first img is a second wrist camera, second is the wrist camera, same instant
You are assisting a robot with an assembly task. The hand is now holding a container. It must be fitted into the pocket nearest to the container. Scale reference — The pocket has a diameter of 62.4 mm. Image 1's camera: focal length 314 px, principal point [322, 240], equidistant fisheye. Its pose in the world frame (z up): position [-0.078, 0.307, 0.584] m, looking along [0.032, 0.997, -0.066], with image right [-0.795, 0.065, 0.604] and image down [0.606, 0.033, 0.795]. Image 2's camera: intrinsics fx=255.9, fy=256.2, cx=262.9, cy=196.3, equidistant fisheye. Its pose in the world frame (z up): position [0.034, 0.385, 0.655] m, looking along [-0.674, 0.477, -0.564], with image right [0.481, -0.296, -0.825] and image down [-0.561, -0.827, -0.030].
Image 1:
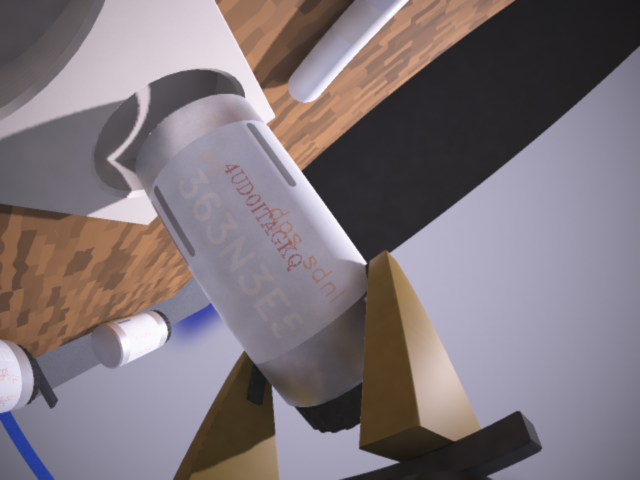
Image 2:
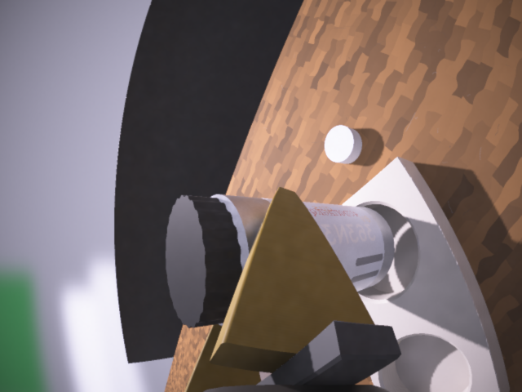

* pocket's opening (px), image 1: [172, 140]
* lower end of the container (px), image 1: [194, 140]
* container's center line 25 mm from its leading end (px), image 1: [225, 189]
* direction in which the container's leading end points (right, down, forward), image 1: [-0.58, -0.82, 0.03]
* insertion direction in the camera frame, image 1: [-0.60, -0.79, 0.07]
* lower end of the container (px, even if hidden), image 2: [360, 247]
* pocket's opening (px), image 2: [372, 253]
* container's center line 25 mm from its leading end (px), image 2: [336, 250]
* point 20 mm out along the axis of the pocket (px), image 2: [354, 258]
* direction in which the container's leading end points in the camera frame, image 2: [0.82, 0.08, 0.57]
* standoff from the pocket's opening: 2.2 mm
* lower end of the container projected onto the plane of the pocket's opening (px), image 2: [361, 247]
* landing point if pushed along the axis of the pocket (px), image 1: [191, 136]
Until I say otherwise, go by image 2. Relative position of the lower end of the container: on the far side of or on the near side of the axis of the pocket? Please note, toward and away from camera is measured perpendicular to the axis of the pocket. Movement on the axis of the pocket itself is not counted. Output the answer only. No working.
far side
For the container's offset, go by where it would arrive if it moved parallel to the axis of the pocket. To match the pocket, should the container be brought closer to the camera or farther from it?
Closer
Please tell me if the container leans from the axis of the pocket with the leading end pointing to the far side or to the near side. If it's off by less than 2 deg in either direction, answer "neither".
neither
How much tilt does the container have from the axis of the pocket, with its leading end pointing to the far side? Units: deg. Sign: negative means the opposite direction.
1
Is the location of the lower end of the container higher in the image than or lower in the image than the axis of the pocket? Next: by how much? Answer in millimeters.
higher, 5.5 mm
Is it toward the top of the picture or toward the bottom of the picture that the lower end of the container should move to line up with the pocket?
down
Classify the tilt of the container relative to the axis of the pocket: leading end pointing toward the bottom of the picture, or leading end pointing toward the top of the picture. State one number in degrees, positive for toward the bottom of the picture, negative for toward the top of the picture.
2
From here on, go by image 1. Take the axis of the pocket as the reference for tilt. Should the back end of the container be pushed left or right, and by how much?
Right, 2°
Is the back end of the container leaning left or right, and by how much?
Left, 2°
